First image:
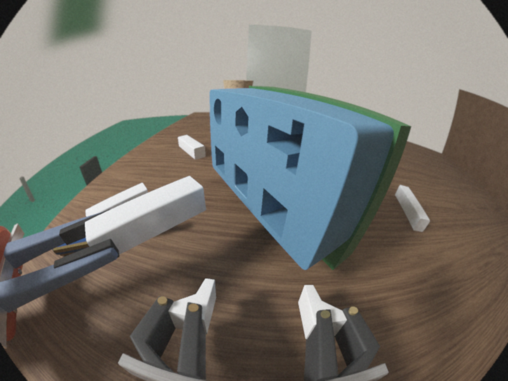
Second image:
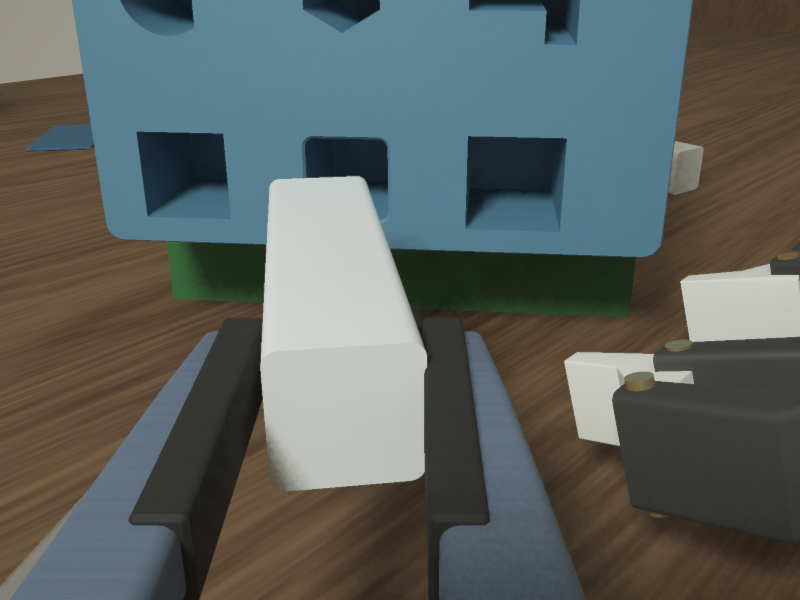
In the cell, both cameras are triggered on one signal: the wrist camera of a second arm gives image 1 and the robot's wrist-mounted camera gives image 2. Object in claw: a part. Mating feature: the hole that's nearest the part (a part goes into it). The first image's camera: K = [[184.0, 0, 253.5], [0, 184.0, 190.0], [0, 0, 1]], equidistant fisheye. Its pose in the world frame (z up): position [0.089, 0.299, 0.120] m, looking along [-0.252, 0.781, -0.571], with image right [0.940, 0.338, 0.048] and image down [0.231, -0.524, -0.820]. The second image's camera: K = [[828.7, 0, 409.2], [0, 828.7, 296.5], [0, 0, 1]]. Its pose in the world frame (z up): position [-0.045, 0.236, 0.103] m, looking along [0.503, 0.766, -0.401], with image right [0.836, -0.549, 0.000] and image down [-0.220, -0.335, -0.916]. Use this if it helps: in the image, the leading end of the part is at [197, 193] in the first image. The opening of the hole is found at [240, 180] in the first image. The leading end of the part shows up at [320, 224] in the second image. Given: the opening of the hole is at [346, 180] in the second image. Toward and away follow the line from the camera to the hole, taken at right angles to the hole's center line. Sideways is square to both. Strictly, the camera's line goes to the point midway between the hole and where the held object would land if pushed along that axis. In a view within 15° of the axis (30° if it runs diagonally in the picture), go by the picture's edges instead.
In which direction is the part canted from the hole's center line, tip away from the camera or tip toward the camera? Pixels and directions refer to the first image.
away

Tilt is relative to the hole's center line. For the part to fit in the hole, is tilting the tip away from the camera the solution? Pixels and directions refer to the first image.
No

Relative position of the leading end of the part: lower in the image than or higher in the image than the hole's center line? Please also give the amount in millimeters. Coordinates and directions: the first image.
0 mm

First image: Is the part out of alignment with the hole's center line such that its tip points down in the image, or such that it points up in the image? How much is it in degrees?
7° up

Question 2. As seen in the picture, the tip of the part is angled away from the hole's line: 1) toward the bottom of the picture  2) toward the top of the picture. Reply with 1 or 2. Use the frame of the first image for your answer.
2
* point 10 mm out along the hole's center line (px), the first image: [227, 184]
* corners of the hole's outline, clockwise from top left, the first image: [234, 163], [247, 175], [246, 199], [234, 185]
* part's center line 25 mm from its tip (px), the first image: [162, 208]
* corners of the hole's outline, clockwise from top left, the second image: [303, 138], [387, 140], [388, 221], [307, 218]
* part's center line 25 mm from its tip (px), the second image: [326, 270]
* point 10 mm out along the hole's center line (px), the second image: [339, 192]
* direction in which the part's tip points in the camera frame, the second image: [-0.14, -0.39, 0.91]
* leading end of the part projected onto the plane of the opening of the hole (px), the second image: [347, 180]
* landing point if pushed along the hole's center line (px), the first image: [240, 181]

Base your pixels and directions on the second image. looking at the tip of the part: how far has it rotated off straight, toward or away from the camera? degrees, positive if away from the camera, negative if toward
+8°
